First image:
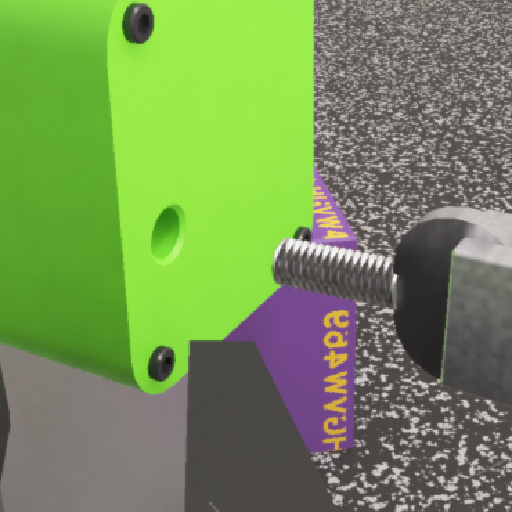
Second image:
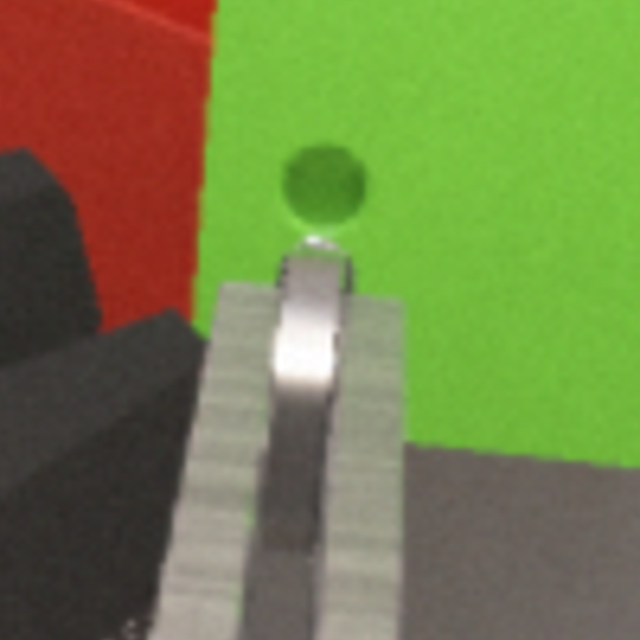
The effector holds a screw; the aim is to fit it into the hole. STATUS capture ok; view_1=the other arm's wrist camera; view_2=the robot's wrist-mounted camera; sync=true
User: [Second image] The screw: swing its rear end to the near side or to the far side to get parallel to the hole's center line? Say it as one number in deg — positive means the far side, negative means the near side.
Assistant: +2
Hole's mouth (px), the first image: (169, 234)
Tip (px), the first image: (282, 260)
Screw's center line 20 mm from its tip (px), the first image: (440, 293)
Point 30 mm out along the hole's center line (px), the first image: (386, 287)
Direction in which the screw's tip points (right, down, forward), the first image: [-0.85, -0.14, 0.50]
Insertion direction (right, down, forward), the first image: [-0.86, -0.18, 0.48]
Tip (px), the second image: (316, 274)
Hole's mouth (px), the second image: (323, 191)
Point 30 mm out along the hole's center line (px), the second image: (305, 357)
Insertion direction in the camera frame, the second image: [0.04, -0.52, 0.85]
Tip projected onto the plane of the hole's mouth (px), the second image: (326, 190)
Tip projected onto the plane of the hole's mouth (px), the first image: (169, 233)
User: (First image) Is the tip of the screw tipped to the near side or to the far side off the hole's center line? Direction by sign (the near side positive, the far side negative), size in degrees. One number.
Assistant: -1
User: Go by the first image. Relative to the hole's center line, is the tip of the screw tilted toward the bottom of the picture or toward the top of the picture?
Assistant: Down
